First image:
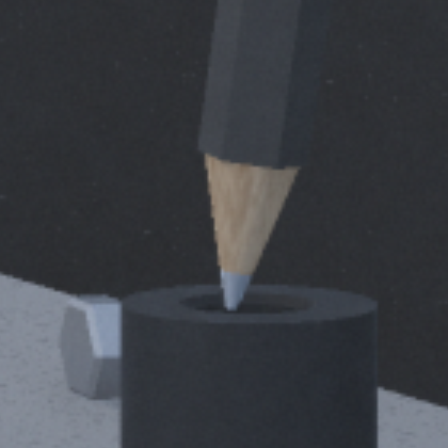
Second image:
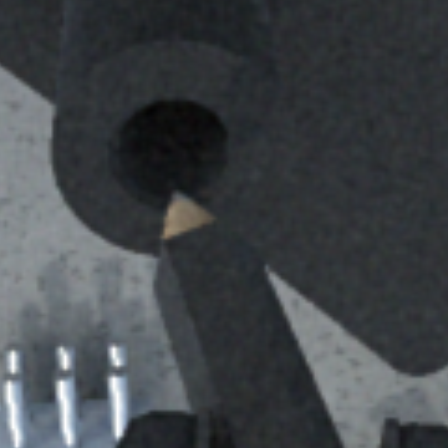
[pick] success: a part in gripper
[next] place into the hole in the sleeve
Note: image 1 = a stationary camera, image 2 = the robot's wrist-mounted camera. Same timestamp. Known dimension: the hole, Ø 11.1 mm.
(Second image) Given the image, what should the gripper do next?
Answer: Swing the part's tail end 8 degrees left, pivoting on its leading end. Move the part 4.7 mm closer to the camera. Then push it straight in.

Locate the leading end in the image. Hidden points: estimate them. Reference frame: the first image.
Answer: (231, 307)

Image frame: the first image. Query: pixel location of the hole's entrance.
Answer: (248, 303)

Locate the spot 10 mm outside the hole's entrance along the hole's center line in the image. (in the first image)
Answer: (248, 196)

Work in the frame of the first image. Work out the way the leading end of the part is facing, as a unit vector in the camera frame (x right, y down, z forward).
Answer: [-0.13, 0.99, 0.11]

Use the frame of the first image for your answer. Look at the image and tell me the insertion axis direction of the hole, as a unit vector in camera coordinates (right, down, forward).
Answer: [0.00, 1.00, 0.04]

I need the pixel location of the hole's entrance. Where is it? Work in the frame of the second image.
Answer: (174, 153)

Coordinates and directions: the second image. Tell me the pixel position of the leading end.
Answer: (176, 196)

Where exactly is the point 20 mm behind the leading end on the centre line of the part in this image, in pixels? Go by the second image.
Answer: (217, 301)

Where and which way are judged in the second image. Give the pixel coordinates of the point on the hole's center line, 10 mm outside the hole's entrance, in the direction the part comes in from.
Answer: (177, 201)

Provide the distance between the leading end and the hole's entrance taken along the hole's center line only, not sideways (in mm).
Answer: 0.2

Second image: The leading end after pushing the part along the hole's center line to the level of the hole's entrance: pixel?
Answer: (176, 195)

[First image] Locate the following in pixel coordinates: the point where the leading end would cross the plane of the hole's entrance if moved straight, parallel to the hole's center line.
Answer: (231, 310)
